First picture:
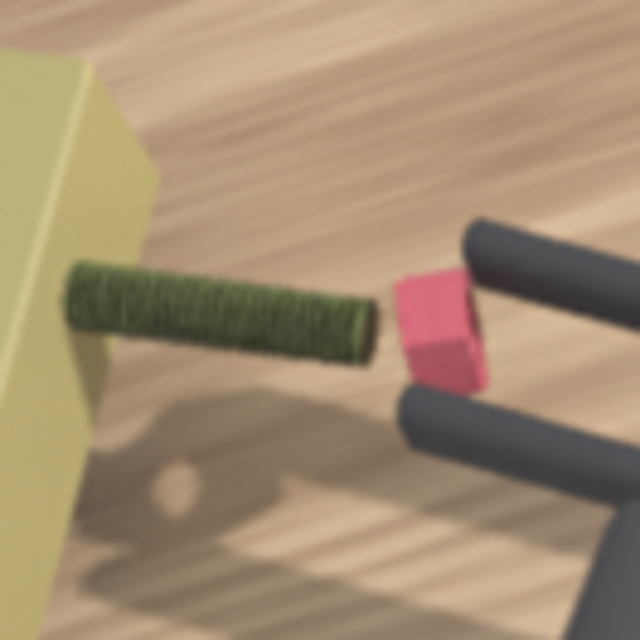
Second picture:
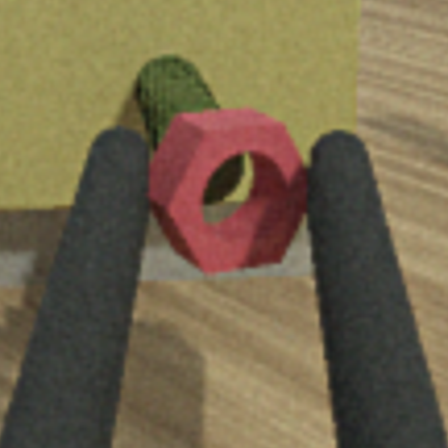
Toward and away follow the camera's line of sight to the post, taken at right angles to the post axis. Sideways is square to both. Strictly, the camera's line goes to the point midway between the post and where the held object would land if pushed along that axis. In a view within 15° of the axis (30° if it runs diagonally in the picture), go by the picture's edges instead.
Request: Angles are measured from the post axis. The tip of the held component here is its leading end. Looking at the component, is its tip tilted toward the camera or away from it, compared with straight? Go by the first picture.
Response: toward
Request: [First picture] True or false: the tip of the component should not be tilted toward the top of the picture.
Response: False
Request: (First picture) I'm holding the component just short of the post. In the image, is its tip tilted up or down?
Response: Down
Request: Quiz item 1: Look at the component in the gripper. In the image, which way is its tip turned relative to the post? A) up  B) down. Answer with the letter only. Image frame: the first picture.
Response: B
